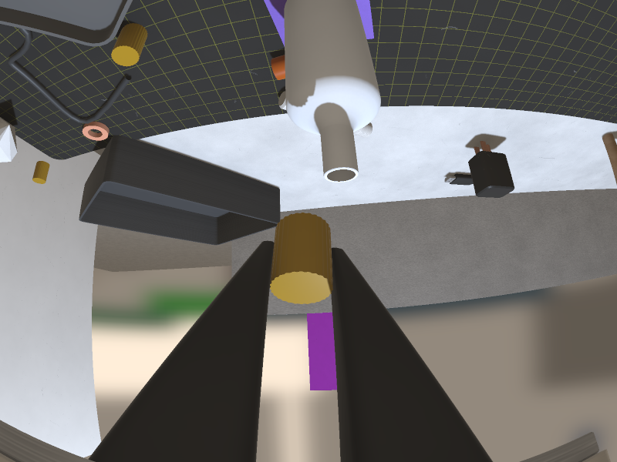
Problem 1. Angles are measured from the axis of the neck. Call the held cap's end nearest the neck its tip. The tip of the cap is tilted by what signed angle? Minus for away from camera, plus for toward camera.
-27°
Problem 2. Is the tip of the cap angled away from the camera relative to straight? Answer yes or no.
yes
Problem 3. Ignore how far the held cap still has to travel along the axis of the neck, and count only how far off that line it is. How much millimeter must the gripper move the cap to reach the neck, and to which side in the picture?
13.5 mm to the right
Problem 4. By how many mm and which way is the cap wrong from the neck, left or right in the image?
13.5 mm left
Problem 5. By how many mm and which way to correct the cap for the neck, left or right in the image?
13.5 mm right
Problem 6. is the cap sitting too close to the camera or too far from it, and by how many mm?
too close to the camera, 2.3 mm
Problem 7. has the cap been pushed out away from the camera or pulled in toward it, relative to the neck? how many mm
pulled in toward the camera, 2.3 mm
